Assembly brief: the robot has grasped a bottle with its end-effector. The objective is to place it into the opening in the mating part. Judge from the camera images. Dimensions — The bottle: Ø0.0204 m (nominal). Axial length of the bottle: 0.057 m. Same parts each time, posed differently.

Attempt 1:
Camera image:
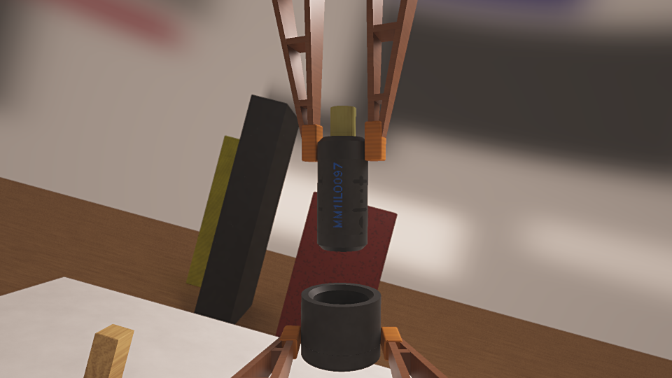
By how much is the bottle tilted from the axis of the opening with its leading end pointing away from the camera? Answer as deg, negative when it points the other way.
0
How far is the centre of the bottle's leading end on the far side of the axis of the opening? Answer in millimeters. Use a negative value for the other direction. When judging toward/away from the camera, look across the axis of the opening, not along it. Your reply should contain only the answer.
0.8
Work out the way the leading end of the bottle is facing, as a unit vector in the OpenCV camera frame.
[-0.01, 1.00, 0.03]
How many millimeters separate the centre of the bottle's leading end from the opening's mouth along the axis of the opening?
18.5 mm

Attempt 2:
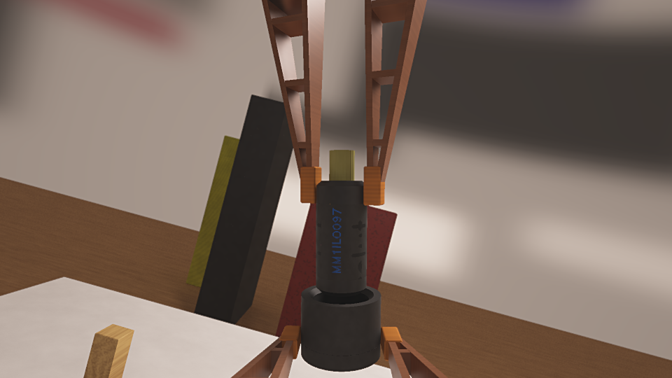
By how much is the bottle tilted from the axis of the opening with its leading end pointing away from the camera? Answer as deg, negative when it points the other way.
0
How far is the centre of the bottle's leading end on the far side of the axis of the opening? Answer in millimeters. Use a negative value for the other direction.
0.0
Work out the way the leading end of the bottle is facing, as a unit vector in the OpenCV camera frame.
[-0.01, 1.00, 0.03]
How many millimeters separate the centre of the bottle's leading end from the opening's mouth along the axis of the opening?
1.2 mm

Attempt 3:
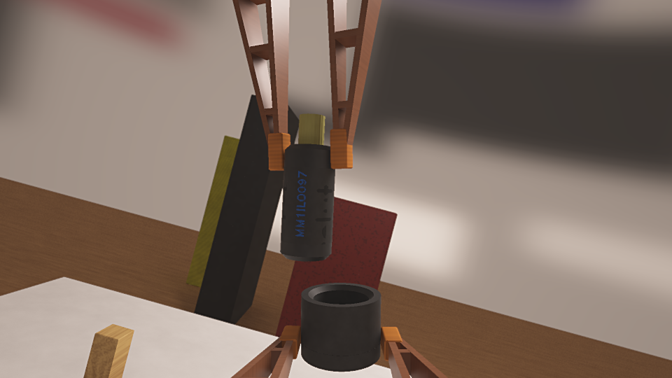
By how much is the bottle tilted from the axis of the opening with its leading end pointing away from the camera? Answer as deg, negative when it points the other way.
-1
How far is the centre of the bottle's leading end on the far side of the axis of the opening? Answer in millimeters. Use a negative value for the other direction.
-1.0
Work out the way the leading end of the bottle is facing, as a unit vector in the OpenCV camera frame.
[-0.05, 1.00, 0.01]
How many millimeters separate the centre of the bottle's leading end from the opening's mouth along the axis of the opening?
15.0 mm

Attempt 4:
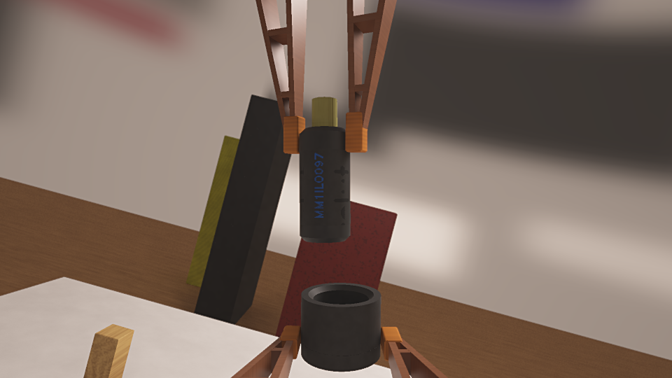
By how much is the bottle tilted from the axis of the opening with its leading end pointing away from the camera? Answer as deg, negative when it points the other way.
-2
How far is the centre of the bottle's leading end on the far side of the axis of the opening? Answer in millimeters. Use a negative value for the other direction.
-0.5
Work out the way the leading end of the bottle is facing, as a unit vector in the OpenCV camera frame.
[0.00, 1.00, -0.01]
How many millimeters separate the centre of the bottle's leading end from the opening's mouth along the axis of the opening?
21.8 mm
